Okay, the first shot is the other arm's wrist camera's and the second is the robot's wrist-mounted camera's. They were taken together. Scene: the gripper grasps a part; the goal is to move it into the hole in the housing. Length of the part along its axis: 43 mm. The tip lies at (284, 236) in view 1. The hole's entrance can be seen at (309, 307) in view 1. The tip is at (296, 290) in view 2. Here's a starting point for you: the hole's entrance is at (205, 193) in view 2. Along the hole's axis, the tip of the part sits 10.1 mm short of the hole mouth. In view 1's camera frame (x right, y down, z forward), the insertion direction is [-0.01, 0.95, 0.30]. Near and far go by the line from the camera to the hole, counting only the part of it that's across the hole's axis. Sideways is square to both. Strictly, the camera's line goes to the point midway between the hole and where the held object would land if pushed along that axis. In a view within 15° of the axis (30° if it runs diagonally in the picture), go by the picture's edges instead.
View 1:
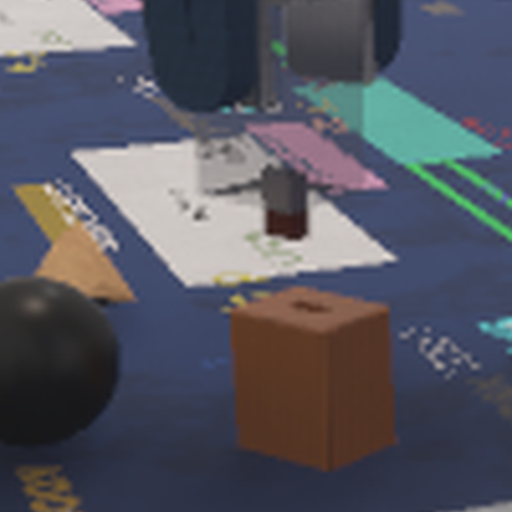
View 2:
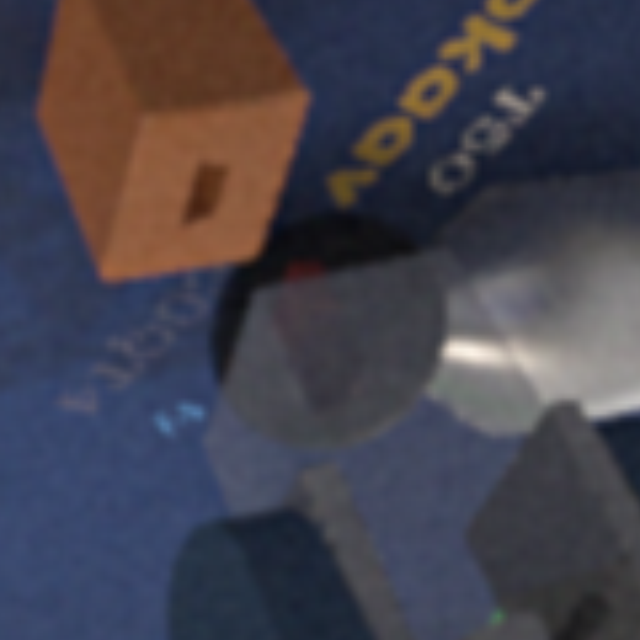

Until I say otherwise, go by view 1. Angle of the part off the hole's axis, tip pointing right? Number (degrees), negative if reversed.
-1

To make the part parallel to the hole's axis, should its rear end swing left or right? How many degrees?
1° left

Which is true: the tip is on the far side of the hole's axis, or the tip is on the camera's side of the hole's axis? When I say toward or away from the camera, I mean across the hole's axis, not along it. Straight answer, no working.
Camera's side

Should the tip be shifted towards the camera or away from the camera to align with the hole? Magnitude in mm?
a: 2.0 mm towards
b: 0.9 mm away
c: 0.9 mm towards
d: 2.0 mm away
d

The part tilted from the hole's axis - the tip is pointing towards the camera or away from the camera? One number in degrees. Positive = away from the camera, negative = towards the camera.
0
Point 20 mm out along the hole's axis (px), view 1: (300, 154)
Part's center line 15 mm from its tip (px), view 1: (279, 119)
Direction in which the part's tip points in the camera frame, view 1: [-0.03, 0.95, 0.30]
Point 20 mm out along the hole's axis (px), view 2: (306, 406)
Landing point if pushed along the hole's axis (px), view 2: (245, 190)
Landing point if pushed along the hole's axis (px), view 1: (289, 313)
